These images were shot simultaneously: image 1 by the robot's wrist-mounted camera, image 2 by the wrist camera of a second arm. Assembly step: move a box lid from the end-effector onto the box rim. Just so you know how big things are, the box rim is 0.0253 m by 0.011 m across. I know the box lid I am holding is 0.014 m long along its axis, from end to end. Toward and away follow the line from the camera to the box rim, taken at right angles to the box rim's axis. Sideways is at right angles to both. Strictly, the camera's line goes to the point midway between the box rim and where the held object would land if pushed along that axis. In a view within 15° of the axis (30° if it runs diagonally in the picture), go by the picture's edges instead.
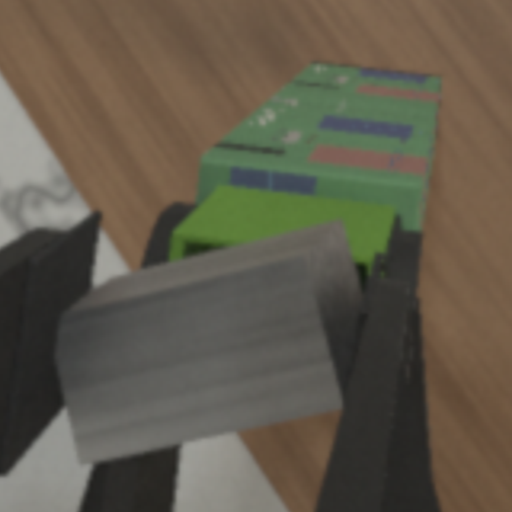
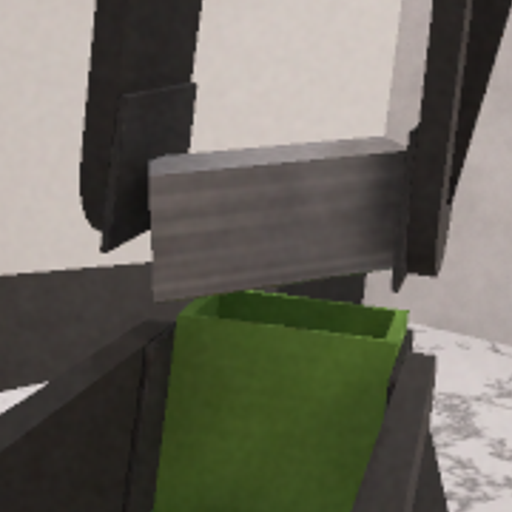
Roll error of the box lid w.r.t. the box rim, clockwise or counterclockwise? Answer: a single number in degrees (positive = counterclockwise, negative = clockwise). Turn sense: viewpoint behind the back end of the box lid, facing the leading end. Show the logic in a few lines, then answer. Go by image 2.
Across its leading end, its midline runs from (153, 286) to (401, 251)
Matched to the box rim, that would run from (163, 272) to (405, 263)
So it's rolled about 23° counterclockwise
So: 23
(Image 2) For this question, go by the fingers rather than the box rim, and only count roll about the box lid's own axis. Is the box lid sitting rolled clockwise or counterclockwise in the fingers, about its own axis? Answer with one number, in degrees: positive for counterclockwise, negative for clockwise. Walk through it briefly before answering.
Across its leading end, its midline runs from (153, 286) to (401, 251)
Square in the fingers, that would run from (164, 271) to (404, 264)
So it's rolled about 24° counterclockwise
So: 24
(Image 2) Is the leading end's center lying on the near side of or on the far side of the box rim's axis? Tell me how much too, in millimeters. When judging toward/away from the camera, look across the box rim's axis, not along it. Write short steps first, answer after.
Image 2: leading end at (283, 268), box rim at (298, 312)
Image 1: leading end at (241, 312), box rim at (271, 293)
Let g be the gap along the axis, d the offset away from image 2's camera, and s the offset to the right in image 2
s ≈ -2.4 mm
In image 2 it looks 4.9 mm out along the axis: 0.94 g + 0.33 d = 4.9
In image 1 it looks 3.3 mm out along the axis: 0.38 g - 0.76 d - 0.53 s = 3.3
Solving: g = 5.2 mm, d = -0.1 mm
So: 0.1 mm to the near side
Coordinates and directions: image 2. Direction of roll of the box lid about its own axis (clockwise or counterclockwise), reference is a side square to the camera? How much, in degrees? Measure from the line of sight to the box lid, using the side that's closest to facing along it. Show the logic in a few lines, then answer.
Across its leading end, its midline runs from (153, 286) to (401, 251)
Square to the camera, that would run from (154, 281) to (404, 255)
So it's rolled about 7° counterclockwise
So: 7 degrees counterclockwise
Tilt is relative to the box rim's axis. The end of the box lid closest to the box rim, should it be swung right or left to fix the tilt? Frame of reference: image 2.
It should be swung left.
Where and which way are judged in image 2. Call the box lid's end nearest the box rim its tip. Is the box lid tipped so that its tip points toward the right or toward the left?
Its tip points toward the right.
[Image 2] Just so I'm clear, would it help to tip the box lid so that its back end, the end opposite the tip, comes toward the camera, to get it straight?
Yes
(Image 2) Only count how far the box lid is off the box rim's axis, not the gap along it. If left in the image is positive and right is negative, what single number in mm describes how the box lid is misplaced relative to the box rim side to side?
+2.4 mm
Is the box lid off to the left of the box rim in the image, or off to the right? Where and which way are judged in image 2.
It's off to the left.
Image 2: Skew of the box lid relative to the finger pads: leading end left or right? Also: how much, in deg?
9 degrees right
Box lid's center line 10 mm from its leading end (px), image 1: (204, 347)
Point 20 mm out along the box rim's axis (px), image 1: (231, 367)
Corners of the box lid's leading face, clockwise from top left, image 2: (152, 269), (386, 238), (418, 266), (153, 305)
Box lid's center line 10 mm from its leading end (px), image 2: (280, 183)
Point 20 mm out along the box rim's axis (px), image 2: (318, 145)
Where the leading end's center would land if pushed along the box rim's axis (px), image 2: (278, 311)
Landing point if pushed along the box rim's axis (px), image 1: (251, 295)
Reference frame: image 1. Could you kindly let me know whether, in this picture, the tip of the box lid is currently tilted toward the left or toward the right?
The tip is tilted toward the right.
